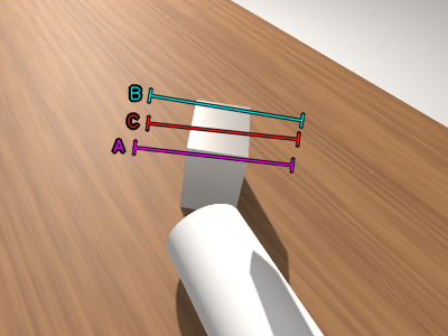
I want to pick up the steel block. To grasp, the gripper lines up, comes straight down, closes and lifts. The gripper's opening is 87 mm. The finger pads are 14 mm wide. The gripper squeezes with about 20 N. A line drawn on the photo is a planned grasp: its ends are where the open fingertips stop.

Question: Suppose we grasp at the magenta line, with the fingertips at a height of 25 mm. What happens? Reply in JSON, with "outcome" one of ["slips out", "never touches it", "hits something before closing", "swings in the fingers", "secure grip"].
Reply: {"outcome": "secure grip"}
